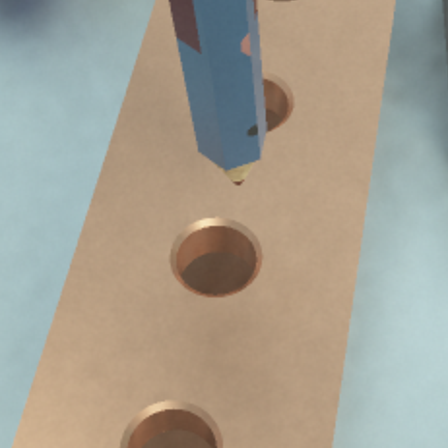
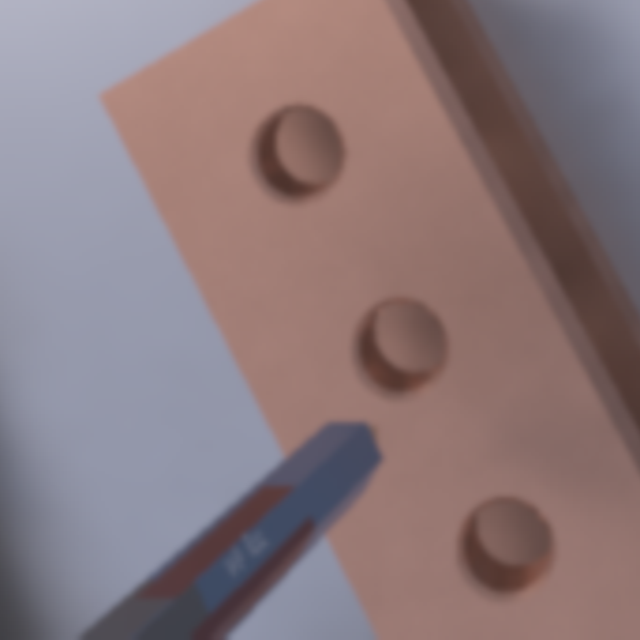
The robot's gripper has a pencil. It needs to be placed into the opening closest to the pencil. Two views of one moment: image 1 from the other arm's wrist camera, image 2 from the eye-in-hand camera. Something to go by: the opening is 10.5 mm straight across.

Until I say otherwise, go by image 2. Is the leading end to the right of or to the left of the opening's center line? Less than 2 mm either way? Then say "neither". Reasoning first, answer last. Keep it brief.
Leading end at [374, 429], opening at [400, 349]
Gap along the axis ≈ 11.1 mm
Pushed straight in, it lands at [401, 392]
Its miss has a component of 2.2 px right
Scale that way ≈ 8.24 px/mm
Offset = 2.2 / 8.24 = 0.3 mm
Final answer: neither

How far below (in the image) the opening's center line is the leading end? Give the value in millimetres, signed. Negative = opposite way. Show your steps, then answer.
Leading end at [374, 429], opening at [400, 349]
Gap along the axis ≈ 11.1 mm
Pushed straight in, it lands at [401, 392]
Its miss has a component of 43.3 px toward the bottom of the picture
Scale that way ≈ 8.71 px/mm
Offset = 43.3 / 8.71 = 5.0 mm
Final answer: +5.0

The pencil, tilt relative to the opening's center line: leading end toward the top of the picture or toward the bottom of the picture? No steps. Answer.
down

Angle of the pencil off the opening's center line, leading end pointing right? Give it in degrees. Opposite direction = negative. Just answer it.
+1

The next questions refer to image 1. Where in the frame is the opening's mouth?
[216, 256]

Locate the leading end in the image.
[238, 182]

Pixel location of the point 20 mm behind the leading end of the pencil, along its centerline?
[225, 90]

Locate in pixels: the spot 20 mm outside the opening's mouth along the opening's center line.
[209, 166]

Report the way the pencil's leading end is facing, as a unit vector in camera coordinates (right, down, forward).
[0.06, 0.47, 0.88]

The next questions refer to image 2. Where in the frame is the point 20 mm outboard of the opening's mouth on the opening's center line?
[349, 414]

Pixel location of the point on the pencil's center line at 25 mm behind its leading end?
[296, 505]

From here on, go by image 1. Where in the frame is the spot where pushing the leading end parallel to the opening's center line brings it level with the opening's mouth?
[239, 230]
